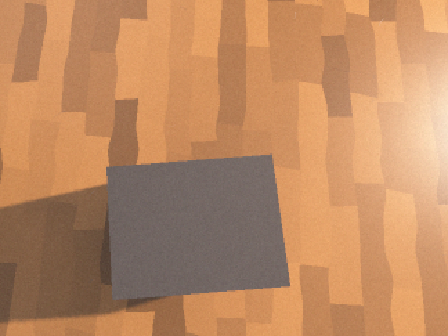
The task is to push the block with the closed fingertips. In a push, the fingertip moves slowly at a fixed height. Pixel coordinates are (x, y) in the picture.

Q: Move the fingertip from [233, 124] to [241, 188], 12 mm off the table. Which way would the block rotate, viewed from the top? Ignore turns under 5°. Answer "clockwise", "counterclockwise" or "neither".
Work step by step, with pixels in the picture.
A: In the picture, it goes mostly down.
The center of mass is at [190, 224].
The push's line passes right of the center of mass.
Pushing down, right of the center of mass, turns it clockwise.
Answer: clockwise
